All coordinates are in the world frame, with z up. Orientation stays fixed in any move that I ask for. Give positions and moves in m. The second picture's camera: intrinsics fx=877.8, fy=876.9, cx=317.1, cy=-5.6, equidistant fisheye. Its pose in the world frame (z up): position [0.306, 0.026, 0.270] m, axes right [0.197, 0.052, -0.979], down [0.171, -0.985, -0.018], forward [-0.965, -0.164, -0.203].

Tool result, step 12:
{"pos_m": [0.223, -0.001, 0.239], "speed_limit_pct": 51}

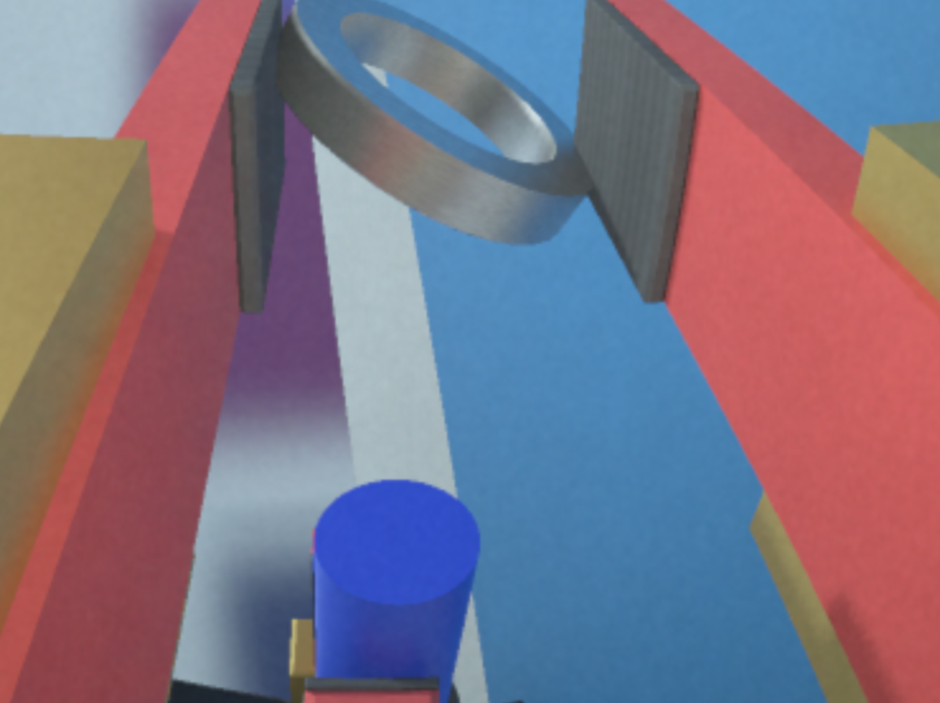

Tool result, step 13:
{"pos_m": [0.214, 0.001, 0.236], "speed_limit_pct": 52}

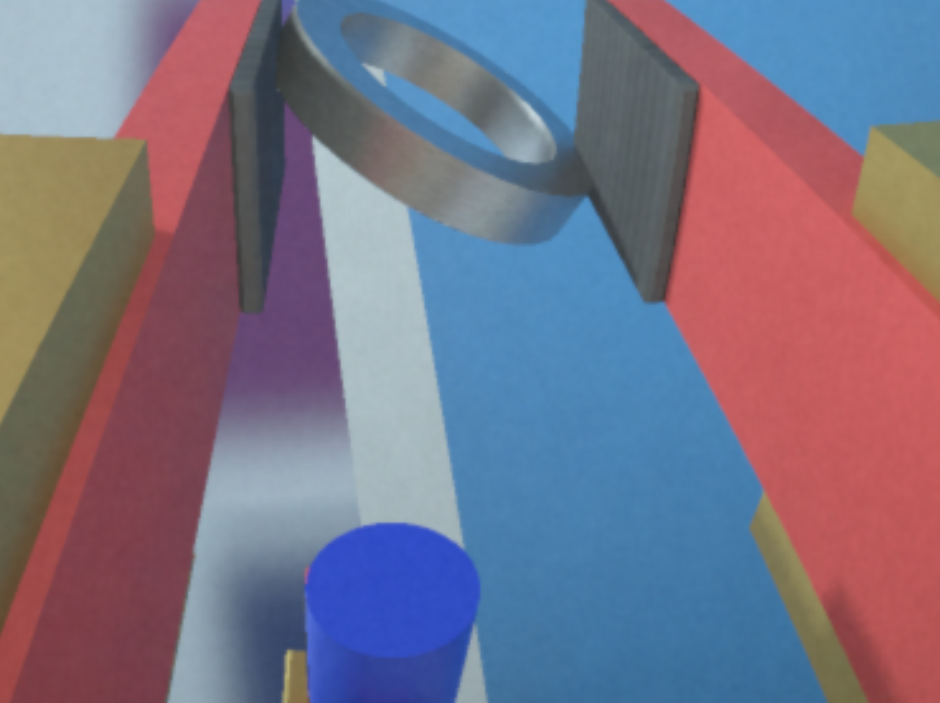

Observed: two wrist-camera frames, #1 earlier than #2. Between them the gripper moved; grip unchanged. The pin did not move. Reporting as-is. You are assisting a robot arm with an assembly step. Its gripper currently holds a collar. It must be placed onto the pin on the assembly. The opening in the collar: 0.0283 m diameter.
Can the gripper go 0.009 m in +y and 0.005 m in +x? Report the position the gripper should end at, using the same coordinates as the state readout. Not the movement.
[0.219, 0.010, 0.236]
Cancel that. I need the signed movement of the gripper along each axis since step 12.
[-0.009, 0.002, -0.003]
